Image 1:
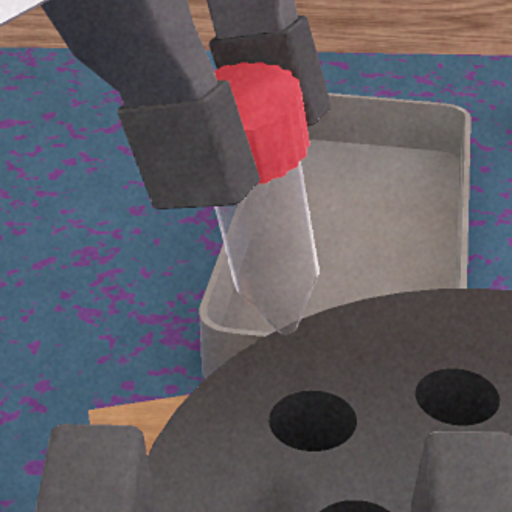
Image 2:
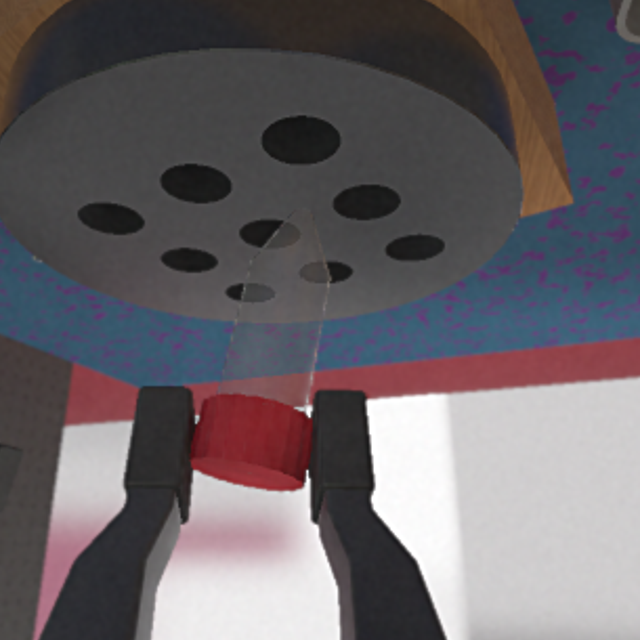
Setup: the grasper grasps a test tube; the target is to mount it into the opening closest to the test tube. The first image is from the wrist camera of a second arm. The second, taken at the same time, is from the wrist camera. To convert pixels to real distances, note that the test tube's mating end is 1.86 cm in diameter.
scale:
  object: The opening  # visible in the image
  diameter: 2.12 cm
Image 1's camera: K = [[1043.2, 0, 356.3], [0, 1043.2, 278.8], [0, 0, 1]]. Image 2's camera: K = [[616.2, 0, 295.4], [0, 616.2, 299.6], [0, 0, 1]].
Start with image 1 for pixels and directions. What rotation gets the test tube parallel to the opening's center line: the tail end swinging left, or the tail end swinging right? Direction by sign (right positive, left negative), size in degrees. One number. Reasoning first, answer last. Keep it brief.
Tip at x=287, y=327
50 mm back along its center line: x=250, y=150
If it were straight, that would be at x=289, y=130
The difference has a component of 38.0 px left
At about 5.09 px/mm, that's 38.0 / 5.09 = 7.5 mm
Its tail end leans asin(7.5 / 50) = 9° that way, so its tip points right
So: 9

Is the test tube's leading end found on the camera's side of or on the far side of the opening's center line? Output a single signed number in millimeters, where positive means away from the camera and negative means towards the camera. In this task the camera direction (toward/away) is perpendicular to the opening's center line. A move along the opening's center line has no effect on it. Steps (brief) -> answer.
Image 1: tip at x=287, y=327, opening at x=312, y=420
Image 2: tip at x=302, y=214, opening at x=300, y=141
Let g be the gap along the axis, d the offset away from image 1's camera, and s the offset to the right in image 1
s ≈ -6.4 mm
In image 1 it looks 20.7 mm out along the axis: 0.73 g + 0.68 d + 0.01 s = 20.7
In image 2 it looks 0.4 mm across the axis (right is positive): 0.95 d + 0.32 s = 0.4
Solving: g = 26.0 mm, d = 2.6 mm
So: 2.6

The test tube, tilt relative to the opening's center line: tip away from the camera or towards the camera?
Away
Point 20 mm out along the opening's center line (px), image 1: x=315, y=355
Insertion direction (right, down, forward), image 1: [-0.05, 0.81, 0.58]
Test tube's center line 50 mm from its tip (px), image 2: x=259, y=413
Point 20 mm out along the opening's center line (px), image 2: x=301, y=207
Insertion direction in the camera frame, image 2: [0.00, -0.92, 0.38]
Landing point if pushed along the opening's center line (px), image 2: x=302, y=125
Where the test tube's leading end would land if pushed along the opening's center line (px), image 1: x=286, y=412

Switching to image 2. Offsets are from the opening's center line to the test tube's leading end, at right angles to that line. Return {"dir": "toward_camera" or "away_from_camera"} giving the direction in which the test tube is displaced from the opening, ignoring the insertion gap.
{"dir": "toward_camera"}

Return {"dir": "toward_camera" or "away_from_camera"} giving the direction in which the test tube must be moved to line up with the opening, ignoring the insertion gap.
{"dir": "away_from_camera"}
